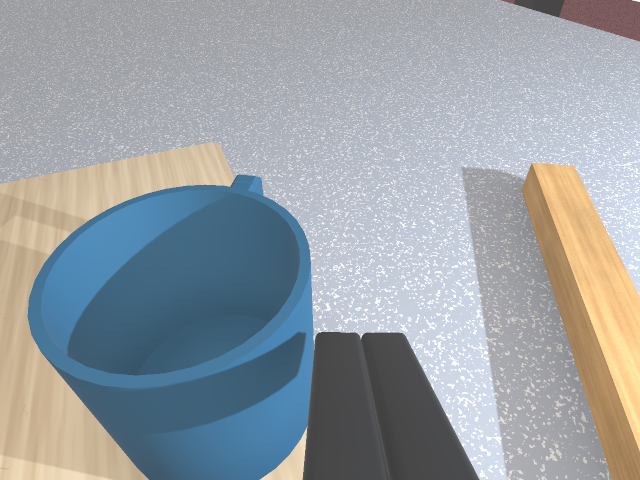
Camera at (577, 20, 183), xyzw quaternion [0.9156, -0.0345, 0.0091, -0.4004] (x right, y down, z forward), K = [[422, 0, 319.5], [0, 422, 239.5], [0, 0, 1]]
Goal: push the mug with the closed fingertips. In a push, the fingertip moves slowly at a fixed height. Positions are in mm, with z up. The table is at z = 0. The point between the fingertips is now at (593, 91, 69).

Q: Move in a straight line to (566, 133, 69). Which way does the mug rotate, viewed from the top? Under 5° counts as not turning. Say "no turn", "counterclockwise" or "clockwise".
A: counterclockwise

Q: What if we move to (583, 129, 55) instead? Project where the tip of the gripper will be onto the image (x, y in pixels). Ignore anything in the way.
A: (319, 291)

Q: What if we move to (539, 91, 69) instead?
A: (183, 366)
